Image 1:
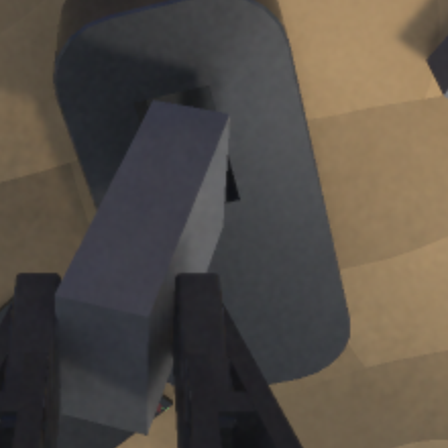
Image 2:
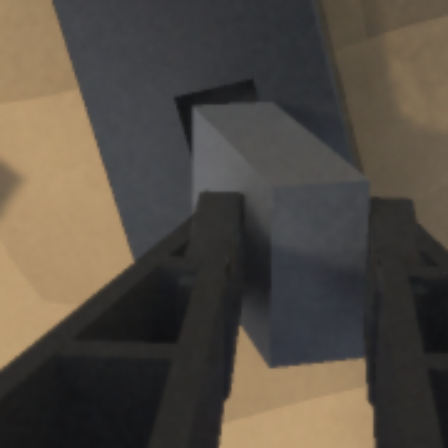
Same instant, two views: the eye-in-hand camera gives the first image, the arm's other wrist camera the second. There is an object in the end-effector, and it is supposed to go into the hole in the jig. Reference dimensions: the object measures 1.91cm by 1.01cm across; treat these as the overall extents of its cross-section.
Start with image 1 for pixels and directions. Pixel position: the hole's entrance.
(188, 152)
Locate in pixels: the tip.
(189, 165)
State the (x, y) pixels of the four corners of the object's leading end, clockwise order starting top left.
(153, 100), (230, 114), (223, 226), (152, 211)
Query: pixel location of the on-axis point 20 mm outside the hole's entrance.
(197, 244)
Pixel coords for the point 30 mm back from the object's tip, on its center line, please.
(119, 328)
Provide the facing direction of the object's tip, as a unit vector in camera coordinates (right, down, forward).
[0.30, -0.57, 0.77]
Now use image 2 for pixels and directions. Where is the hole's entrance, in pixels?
(233, 158)
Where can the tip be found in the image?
(231, 178)
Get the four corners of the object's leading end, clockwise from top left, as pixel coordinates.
(192, 105), (272, 101), (269, 247), (192, 253)
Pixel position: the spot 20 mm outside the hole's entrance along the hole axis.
(221, 218)
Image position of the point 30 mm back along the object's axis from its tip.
(302, 255)
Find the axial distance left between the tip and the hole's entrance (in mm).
4.5 mm
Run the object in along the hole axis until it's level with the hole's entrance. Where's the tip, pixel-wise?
(234, 165)
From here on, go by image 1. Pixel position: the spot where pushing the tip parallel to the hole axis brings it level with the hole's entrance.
(187, 146)
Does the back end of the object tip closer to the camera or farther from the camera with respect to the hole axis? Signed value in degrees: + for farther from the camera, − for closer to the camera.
3
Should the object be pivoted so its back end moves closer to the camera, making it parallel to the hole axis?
Yes
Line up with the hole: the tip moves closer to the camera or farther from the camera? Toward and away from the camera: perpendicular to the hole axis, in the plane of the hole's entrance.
Farther
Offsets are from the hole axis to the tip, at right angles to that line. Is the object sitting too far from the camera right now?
No
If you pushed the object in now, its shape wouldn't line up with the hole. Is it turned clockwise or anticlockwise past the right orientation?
It's turned clockwise past it.
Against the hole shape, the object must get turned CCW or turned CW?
CCW
